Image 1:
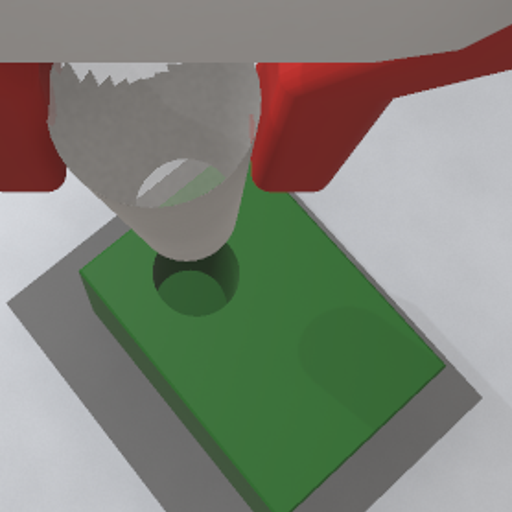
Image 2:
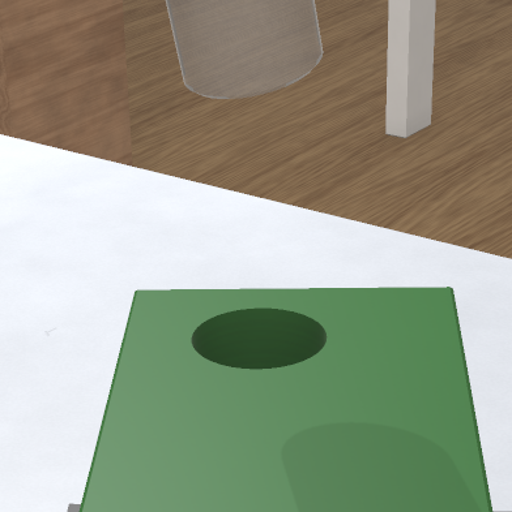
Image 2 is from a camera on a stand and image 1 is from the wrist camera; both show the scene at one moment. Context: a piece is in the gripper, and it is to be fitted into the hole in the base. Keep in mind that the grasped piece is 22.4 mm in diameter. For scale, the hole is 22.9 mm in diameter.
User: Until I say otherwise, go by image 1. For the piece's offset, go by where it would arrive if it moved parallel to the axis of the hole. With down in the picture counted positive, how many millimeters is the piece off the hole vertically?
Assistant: -4.2 mm
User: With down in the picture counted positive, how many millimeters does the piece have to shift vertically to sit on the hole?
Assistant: 4.2 mm
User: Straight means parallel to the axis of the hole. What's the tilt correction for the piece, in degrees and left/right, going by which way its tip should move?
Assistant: 3° left
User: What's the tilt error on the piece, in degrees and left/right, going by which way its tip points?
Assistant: 3° right
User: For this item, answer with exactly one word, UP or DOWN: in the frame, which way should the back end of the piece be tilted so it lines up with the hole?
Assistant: UP
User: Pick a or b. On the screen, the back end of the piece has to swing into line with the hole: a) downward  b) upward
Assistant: b
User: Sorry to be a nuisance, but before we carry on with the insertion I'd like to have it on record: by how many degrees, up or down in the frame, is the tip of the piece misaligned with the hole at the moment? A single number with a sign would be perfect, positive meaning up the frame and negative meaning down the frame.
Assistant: +10°
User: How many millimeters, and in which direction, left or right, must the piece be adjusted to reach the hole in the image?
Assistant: 3.8 mm, right
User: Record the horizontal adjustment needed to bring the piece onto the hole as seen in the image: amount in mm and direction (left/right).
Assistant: 3.8 mm right
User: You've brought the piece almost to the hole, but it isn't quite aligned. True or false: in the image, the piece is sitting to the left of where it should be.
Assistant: True
